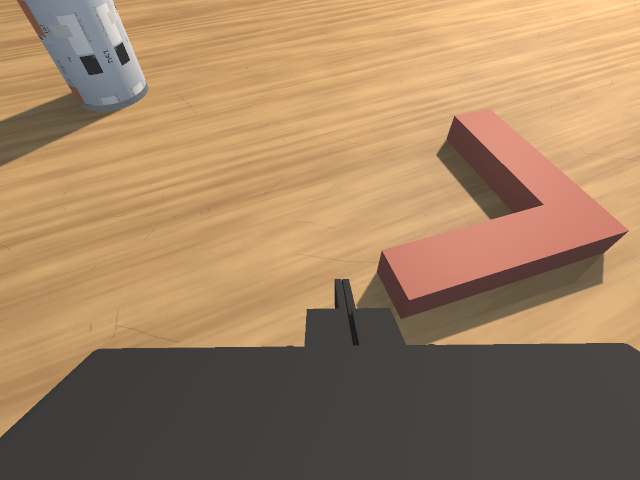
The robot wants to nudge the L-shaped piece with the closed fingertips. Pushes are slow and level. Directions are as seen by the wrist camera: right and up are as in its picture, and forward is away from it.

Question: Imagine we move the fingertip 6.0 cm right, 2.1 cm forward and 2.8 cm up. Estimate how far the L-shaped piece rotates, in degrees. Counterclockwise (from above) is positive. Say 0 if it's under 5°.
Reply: 0

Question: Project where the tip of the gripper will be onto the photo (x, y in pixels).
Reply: (458, 229)

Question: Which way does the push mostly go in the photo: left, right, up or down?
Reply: right

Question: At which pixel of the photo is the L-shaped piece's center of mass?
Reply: (503, 209)

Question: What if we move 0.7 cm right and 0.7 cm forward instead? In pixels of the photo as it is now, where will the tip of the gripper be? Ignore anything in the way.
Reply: (356, 288)

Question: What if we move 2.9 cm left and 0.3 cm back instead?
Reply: (275, 292)

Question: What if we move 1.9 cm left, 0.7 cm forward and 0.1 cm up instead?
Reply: (299, 286)

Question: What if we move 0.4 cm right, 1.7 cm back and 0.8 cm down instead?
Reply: (353, 319)
